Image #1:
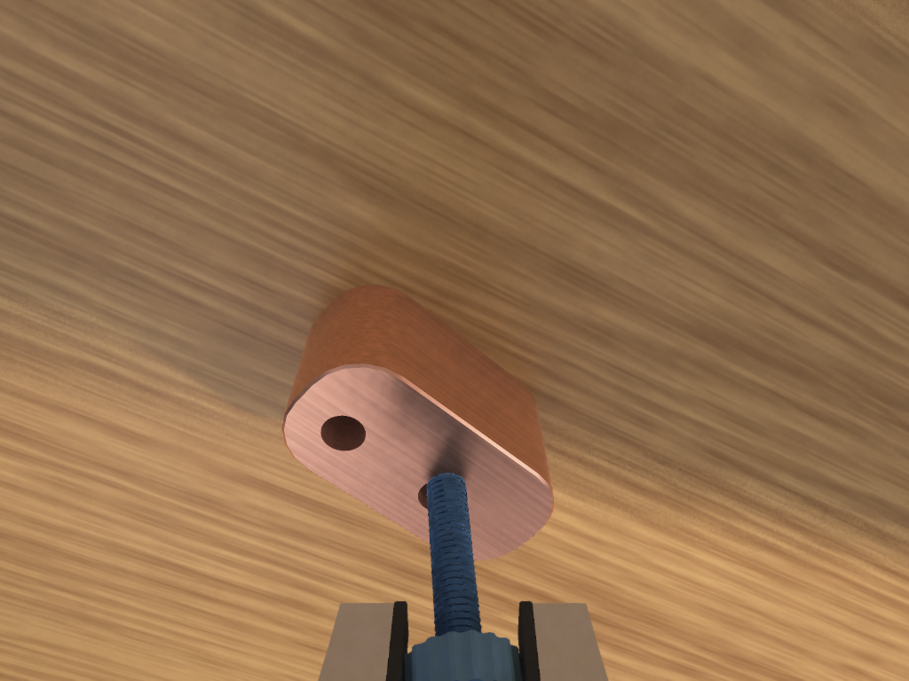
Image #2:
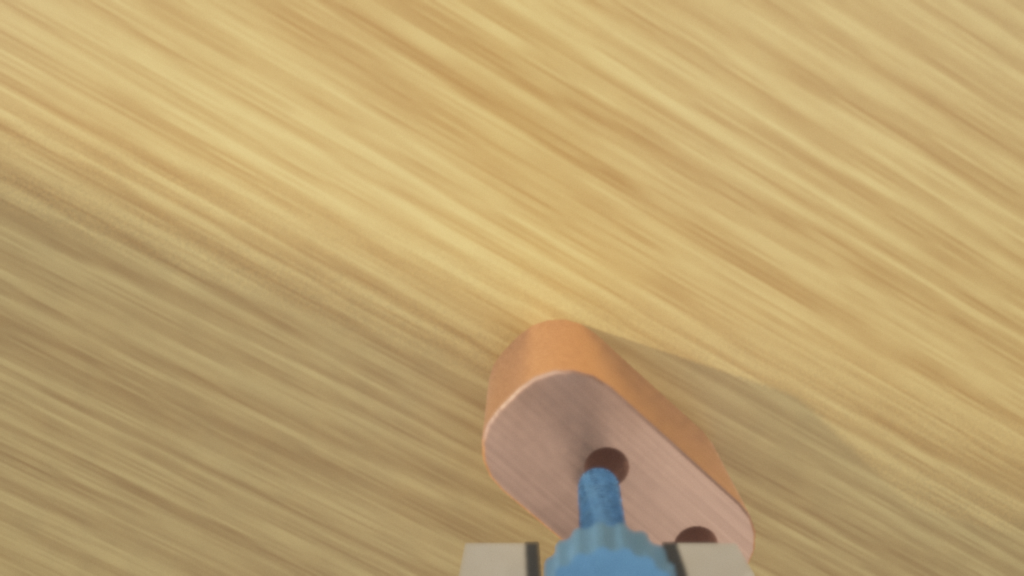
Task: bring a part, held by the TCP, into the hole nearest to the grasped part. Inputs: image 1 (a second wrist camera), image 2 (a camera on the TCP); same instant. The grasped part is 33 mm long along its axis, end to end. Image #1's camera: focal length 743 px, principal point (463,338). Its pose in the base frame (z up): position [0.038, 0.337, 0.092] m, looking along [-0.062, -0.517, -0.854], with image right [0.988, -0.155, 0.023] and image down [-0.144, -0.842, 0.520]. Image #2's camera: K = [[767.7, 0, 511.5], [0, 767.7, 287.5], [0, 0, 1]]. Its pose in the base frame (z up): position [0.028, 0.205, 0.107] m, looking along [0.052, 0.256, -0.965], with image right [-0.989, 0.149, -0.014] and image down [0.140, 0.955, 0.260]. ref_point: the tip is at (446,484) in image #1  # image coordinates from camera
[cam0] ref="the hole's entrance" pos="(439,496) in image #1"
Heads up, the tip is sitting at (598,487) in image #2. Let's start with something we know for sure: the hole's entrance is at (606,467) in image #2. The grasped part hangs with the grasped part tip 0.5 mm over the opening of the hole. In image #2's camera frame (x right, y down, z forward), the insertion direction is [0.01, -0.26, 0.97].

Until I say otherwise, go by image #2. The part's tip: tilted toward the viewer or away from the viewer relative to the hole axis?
Away
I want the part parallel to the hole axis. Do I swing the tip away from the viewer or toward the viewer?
Toward
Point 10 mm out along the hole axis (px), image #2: (614,505)
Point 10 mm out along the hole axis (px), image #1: (438,546)
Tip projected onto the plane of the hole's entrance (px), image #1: (446,482)
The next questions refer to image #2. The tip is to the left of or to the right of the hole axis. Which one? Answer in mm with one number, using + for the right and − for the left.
-2
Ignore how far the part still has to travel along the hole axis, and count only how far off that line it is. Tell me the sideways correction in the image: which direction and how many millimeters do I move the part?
Right, 2 mm
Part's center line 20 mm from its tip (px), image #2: (605,553)
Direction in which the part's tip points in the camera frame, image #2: [0.07, -0.13, 0.99]
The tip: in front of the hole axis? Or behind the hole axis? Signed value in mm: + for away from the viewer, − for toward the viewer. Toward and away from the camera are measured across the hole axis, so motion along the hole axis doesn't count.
2
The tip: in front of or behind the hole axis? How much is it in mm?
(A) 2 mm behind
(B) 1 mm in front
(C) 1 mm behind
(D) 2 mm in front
A
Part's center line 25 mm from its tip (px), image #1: (459,643)
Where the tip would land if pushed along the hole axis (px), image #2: (598,485)
